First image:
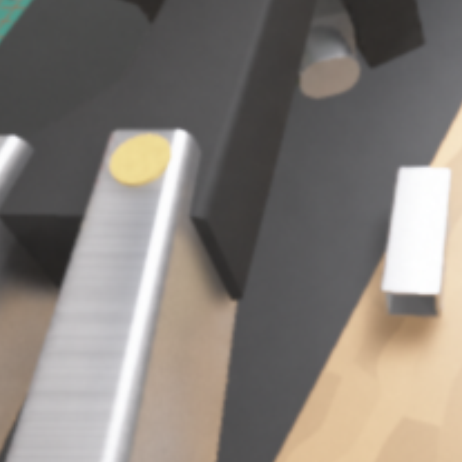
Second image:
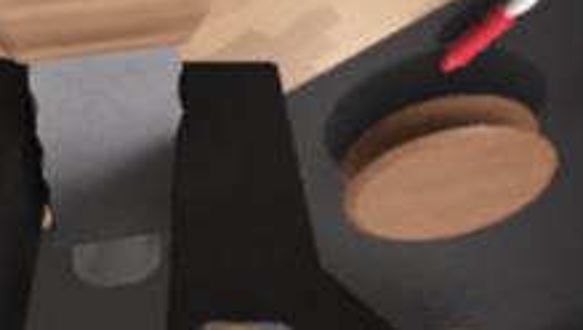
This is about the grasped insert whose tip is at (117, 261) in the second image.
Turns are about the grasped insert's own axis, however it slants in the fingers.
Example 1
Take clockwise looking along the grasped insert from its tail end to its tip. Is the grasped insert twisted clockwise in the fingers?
no
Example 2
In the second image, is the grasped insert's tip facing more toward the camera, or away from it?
away
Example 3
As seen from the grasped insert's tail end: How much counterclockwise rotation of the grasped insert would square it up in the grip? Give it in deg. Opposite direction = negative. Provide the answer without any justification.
-13
